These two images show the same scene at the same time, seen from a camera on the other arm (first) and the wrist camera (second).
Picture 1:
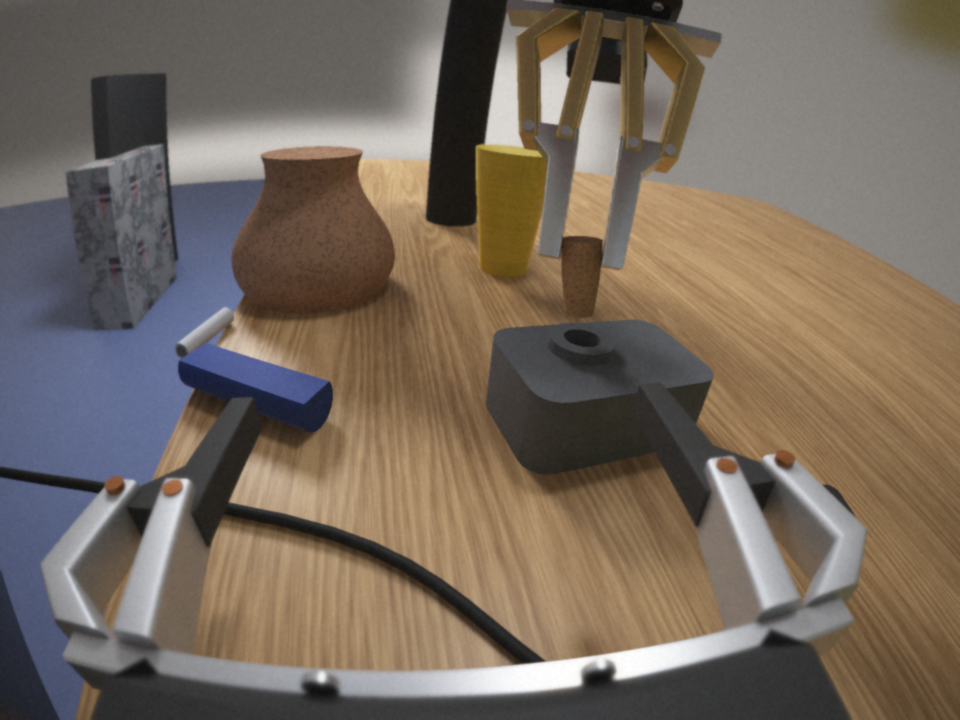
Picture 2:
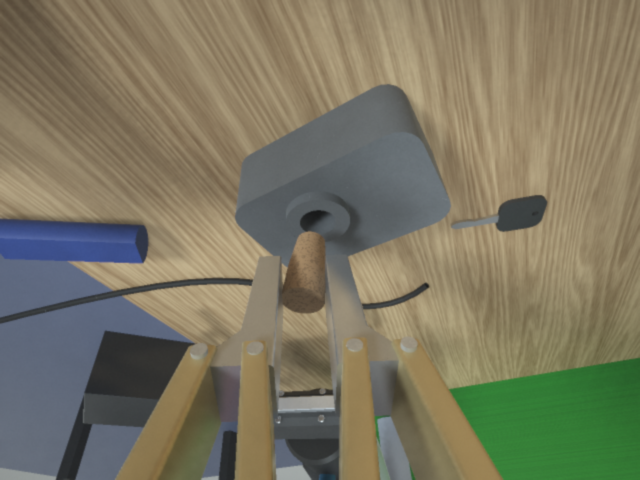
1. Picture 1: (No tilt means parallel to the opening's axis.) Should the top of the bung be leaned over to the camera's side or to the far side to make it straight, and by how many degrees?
To the camera's side, 4 degrees.

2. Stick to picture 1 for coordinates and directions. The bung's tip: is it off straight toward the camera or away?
Toward, by 4°.

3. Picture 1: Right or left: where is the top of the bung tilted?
left

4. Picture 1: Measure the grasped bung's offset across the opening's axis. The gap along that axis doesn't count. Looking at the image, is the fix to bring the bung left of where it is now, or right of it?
The fix is to bring it right.
